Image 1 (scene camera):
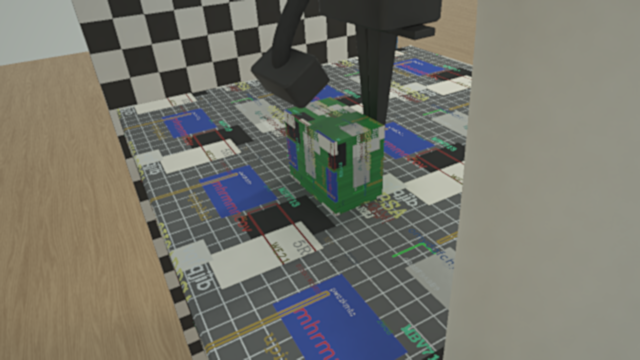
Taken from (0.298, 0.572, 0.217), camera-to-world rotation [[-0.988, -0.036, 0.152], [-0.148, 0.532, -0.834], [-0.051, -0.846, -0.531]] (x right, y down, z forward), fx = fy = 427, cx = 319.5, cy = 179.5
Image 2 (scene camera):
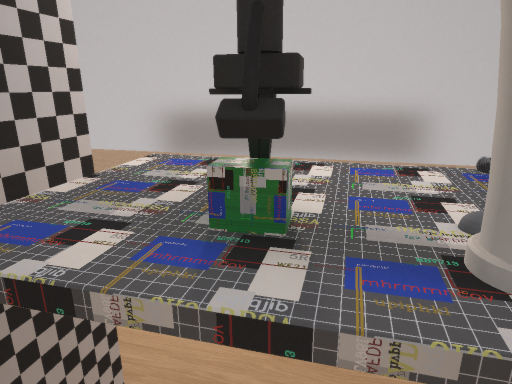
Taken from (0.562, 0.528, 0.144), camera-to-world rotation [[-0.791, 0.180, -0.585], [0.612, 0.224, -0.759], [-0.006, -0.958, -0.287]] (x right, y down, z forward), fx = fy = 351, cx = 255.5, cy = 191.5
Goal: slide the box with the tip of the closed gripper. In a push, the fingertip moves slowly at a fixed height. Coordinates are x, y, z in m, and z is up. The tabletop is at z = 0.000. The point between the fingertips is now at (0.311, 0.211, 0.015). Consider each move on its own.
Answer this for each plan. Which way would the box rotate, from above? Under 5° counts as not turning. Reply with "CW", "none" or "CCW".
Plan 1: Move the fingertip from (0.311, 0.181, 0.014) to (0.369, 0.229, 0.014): CCW
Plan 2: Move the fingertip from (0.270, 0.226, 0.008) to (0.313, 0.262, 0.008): CW
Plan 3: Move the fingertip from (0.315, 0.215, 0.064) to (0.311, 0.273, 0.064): CW
